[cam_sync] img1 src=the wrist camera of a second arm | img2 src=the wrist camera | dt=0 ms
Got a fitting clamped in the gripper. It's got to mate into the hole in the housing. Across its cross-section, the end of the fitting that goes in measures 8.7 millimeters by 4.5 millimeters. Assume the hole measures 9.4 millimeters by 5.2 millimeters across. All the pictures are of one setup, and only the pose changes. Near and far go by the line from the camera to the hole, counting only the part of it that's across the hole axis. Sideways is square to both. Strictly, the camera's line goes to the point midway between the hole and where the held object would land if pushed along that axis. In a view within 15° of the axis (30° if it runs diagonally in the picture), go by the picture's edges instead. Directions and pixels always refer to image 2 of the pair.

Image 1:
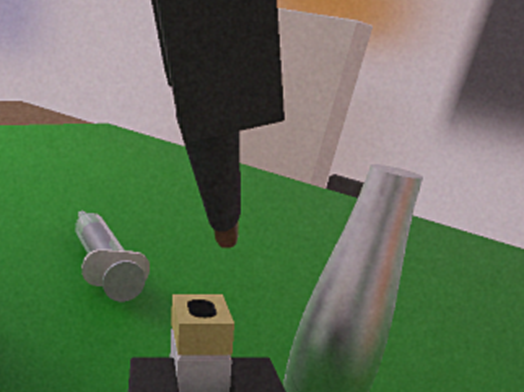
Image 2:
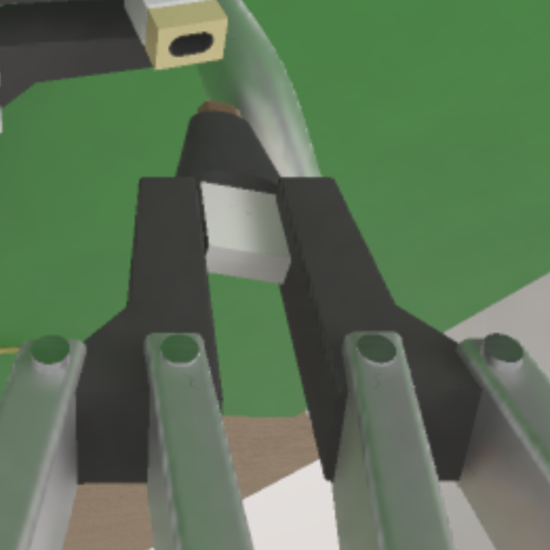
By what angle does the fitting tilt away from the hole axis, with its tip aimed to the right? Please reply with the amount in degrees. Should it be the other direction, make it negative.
9

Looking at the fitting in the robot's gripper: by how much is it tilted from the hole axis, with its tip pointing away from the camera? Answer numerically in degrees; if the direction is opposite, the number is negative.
20

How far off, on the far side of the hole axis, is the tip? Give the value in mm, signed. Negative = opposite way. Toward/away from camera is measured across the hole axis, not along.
4.2

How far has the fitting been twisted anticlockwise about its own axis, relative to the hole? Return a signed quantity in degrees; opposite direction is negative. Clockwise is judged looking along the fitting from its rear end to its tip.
-12

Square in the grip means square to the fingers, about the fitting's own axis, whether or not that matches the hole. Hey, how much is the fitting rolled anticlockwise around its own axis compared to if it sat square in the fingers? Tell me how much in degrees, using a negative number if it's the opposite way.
-12
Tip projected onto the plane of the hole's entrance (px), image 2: (191,60)
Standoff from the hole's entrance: 15.0 mm

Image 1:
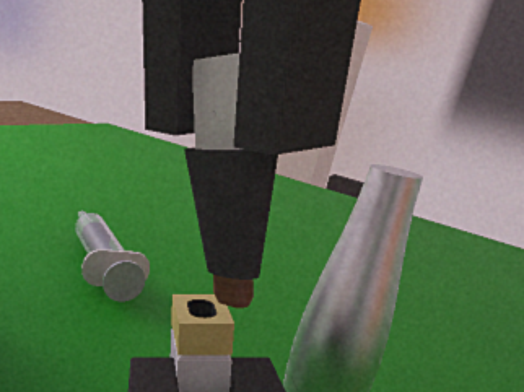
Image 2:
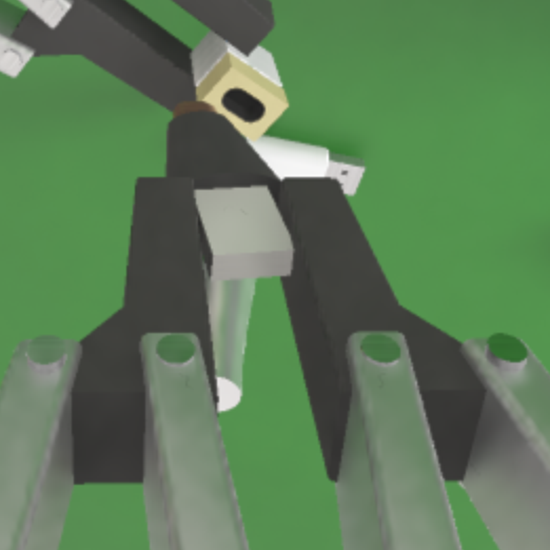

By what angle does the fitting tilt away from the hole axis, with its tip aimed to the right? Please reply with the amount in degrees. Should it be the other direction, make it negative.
-7

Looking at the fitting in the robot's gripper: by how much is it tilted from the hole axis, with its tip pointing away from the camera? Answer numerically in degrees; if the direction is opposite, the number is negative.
-2

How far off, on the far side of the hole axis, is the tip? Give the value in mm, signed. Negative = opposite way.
-4.6

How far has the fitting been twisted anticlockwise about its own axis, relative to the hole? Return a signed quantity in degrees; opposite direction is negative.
34

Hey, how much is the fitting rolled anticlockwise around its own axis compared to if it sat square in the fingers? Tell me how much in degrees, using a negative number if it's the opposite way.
-2
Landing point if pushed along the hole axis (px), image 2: (190,94)
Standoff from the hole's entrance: 5.5 mm
